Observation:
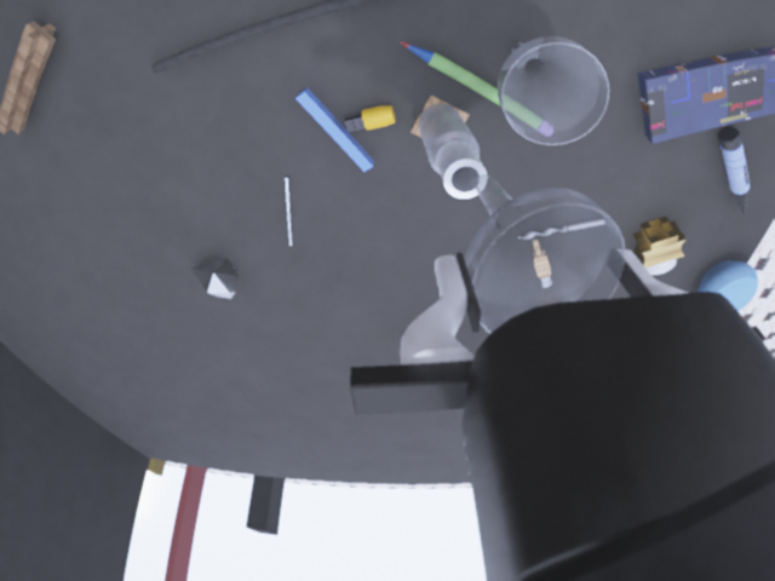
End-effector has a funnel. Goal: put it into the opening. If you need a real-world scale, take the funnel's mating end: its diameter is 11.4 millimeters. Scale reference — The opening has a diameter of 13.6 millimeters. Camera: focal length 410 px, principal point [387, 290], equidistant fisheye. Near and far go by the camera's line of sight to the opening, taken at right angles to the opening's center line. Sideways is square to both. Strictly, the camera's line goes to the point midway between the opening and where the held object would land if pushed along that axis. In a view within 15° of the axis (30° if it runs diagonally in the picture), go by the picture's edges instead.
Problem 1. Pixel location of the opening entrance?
[465, 179]

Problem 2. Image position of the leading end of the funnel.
[483, 183]

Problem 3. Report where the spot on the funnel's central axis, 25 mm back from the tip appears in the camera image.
[502, 208]

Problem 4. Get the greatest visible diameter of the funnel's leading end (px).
20

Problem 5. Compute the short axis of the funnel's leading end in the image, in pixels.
18

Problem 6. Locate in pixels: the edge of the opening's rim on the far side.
[471, 190]

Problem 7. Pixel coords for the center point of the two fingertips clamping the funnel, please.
[539, 257]

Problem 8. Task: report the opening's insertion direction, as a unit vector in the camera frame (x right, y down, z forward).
[-0.03, -0.66, 0.75]

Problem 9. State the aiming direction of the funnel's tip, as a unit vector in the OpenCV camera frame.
[-0.08, -0.60, 0.80]

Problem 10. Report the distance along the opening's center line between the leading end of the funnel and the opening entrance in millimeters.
9.1 mm

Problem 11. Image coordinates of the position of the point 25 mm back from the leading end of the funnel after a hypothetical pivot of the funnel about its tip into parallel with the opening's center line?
[498, 212]

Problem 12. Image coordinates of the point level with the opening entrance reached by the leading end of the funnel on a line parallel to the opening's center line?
[479, 174]

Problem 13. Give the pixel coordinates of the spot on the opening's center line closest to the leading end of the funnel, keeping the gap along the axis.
[469, 188]

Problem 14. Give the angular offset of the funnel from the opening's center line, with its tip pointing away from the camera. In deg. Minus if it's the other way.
2

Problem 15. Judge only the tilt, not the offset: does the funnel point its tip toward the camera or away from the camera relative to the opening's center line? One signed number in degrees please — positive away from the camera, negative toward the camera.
2
